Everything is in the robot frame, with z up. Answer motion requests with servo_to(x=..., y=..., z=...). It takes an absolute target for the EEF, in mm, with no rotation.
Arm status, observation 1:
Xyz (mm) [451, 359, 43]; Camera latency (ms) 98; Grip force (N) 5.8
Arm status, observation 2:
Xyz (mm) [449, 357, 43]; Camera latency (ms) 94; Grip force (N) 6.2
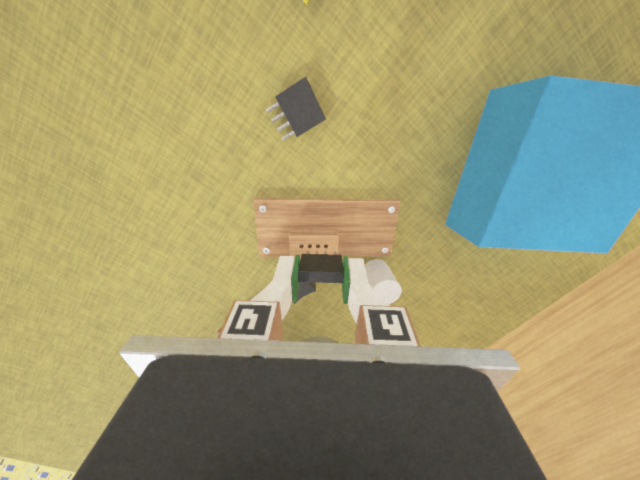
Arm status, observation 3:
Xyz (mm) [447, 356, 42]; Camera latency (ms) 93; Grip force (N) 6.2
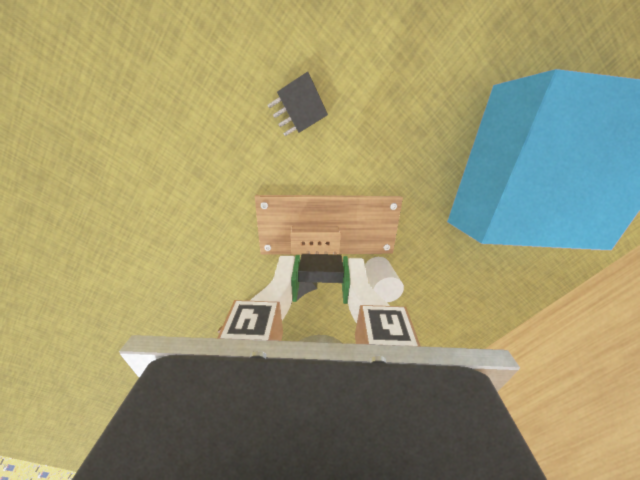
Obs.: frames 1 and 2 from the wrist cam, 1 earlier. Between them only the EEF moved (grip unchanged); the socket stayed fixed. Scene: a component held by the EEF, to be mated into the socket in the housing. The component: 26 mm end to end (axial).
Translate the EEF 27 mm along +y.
servo_to(x=447, y=383, z=42)

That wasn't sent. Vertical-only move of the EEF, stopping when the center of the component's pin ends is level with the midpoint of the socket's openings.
servo_to(x=447, y=356, z=30)

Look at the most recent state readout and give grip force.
6.2 N
